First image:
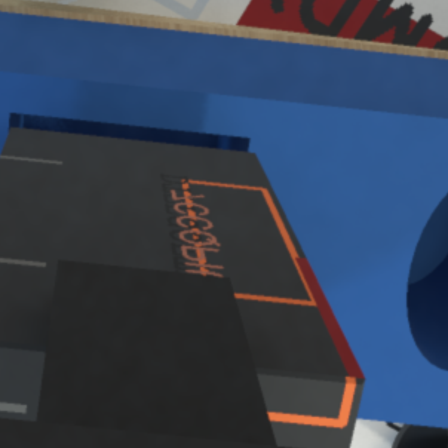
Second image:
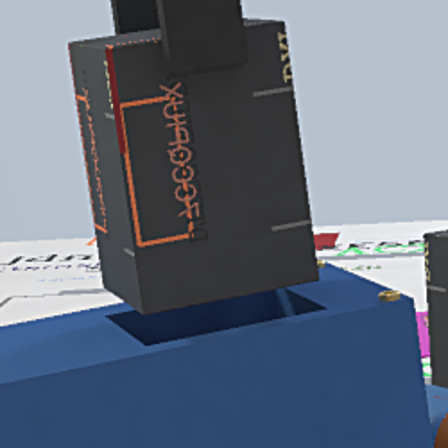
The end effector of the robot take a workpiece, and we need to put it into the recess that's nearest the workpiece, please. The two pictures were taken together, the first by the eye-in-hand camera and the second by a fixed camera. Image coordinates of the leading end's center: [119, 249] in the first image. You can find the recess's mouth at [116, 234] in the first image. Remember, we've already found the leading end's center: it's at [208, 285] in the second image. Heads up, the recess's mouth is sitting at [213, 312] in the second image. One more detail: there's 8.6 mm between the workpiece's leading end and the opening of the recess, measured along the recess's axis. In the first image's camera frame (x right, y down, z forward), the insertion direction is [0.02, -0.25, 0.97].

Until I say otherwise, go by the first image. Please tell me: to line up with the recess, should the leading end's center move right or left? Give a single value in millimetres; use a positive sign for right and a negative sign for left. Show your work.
Leading end at [119, 249], recess at [116, 234]
Gap along the axis ≈ 8.6 mm
Pushed straight in, it lands at [119, 231]
Its miss has a component of 2.4 px right
Scale that way ≈ 4.26 px/mm
Offset = 2.4 / 4.26 = 0.6 mm
Final answer: -0.6

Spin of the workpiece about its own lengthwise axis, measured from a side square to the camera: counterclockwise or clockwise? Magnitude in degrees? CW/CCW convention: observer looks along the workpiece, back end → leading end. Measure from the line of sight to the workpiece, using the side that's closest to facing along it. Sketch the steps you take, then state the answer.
Across its leading end, its midline runs from [2, 237] to [236, 261]
Square to the camera, that would run from [1, 251] to [237, 248]
So it's rolled about 7° clockwise
Final answer: 7° clockwise

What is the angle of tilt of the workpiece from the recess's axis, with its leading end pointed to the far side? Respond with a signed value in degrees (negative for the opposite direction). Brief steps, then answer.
Leading end at [119, 249]
10 mm back along its center line: [119, 272]
If it were straight, that would be at [119, 272]
The difference has a component of 0.0 px to the far side
At about 4.25 px/mm, that's 0.0 / 4.25 = 0.0 mm
Its back end leans asin(0.0 / 10) = 0° that way
Final answer: 0

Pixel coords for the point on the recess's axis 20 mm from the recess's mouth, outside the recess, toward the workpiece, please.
[117, 279]

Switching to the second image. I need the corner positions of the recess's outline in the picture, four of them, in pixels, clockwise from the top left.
[104, 315], [273, 282], [328, 308], [145, 346]

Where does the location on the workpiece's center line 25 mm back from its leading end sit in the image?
[197, 202]

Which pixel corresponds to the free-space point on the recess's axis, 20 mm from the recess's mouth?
[204, 247]

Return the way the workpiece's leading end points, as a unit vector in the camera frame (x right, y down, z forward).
[0.13, 0.99, 0.09]

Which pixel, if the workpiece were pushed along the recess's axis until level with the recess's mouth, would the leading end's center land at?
[212, 313]
